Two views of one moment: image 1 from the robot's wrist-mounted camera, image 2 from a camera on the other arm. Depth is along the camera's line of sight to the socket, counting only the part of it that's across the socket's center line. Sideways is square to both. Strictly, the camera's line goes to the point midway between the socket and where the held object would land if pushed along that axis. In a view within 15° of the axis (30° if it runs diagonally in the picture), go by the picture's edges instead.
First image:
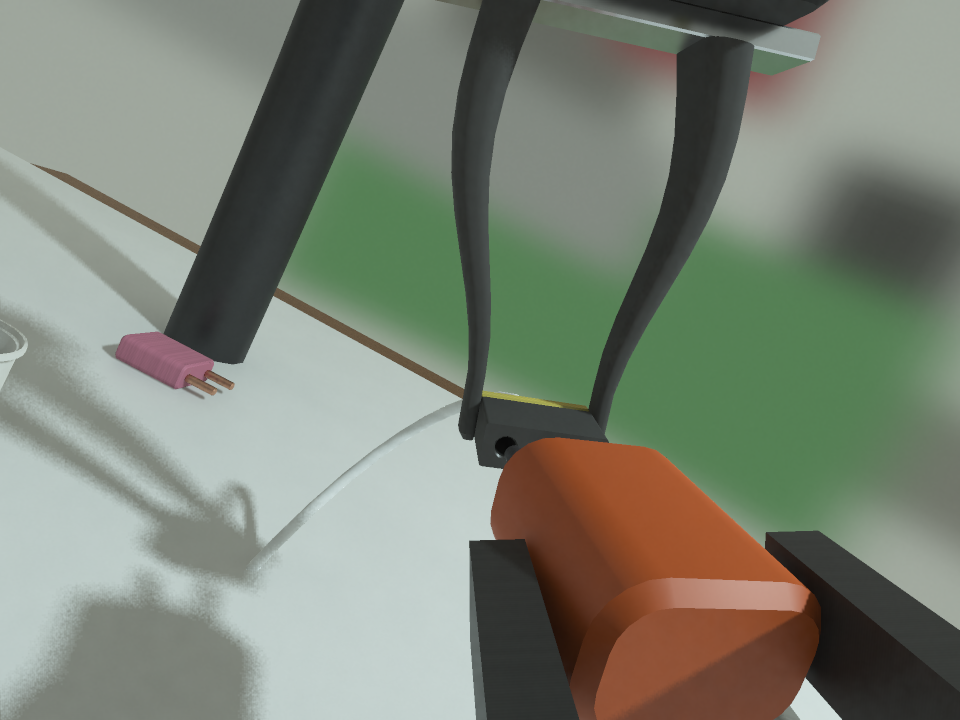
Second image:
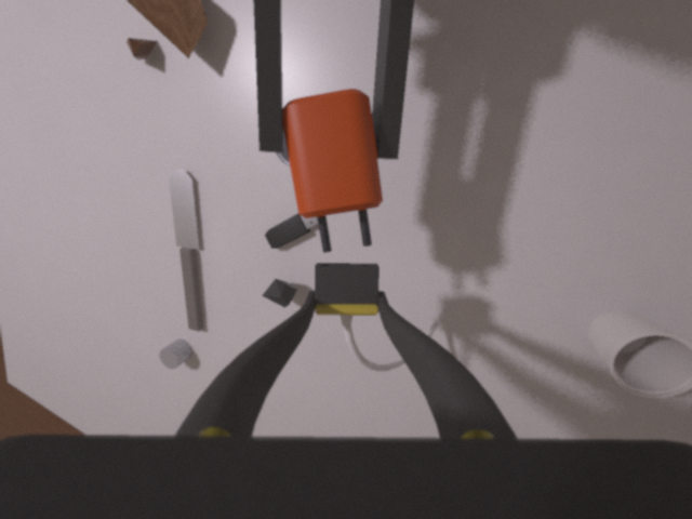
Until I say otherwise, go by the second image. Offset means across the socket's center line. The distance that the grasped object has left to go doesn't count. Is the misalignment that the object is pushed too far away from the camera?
No
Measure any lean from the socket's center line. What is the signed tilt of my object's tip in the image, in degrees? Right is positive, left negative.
9°
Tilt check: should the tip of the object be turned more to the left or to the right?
left
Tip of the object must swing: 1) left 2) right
1
